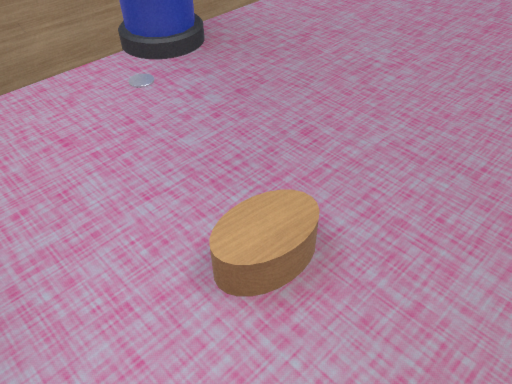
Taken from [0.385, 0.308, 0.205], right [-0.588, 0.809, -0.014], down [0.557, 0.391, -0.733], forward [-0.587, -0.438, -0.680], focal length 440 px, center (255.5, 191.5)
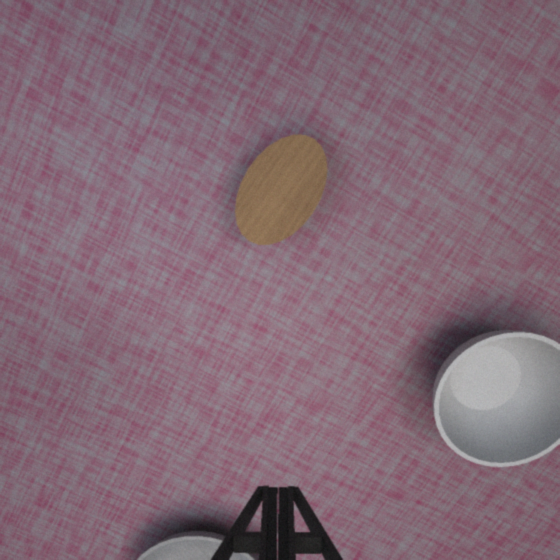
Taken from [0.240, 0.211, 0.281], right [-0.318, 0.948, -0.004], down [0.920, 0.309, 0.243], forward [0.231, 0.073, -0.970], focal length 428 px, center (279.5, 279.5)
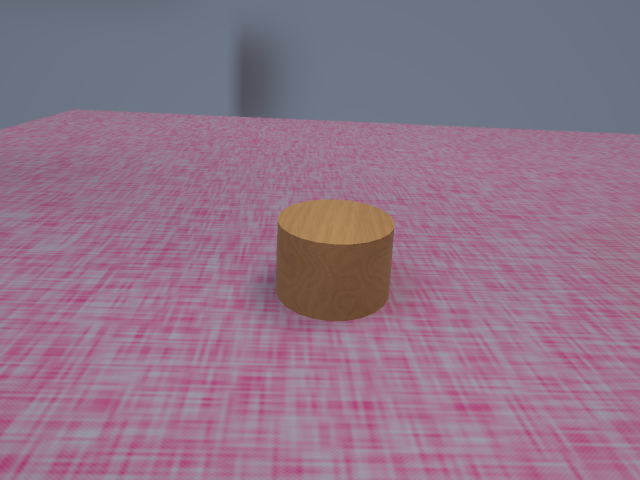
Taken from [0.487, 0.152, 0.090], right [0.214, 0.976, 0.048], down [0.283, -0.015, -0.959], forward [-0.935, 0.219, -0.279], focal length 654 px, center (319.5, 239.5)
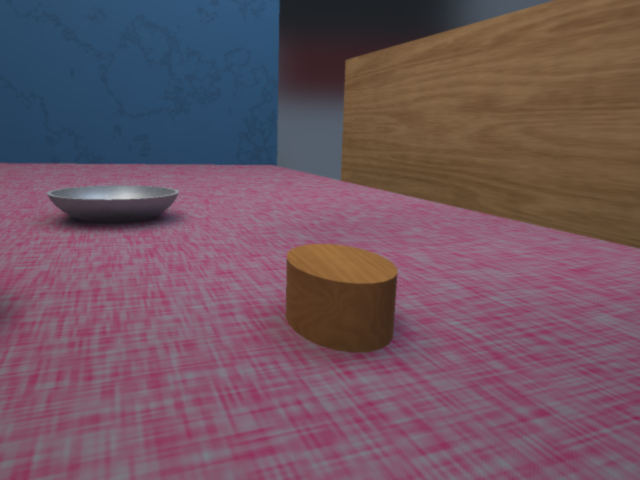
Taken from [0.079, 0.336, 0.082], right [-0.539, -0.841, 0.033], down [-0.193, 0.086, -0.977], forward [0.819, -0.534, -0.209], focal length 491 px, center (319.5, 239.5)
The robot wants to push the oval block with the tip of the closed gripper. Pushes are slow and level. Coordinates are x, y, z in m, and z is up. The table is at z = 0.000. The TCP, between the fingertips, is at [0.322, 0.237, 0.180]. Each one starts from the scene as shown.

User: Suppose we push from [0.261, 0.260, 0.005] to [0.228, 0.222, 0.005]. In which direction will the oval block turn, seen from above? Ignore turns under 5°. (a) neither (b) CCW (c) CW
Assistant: b

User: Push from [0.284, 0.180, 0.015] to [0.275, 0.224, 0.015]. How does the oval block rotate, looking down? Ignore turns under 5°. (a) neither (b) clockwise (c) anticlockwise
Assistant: c

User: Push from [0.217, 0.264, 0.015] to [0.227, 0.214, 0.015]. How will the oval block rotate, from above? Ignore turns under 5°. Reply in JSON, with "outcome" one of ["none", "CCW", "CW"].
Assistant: {"outcome": "CCW"}

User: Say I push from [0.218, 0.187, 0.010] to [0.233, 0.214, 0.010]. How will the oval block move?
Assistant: It slides, and turns clockwise by about 25° (seen from above).

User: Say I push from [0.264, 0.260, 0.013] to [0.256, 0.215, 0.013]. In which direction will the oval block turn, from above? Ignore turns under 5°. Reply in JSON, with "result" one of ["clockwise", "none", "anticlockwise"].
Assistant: {"result": "clockwise"}

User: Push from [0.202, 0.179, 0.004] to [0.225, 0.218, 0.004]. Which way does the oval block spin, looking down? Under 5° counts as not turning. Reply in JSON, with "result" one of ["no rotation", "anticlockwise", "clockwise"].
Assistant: {"result": "clockwise"}

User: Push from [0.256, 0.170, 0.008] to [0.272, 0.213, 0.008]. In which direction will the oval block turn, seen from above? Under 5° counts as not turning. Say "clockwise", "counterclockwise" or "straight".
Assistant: counterclockwise

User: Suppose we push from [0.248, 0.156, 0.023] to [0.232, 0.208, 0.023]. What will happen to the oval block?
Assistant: It slides, and turns clockwise by about 30° (seen from above).

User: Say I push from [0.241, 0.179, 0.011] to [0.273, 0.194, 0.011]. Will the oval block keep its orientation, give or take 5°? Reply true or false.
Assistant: false
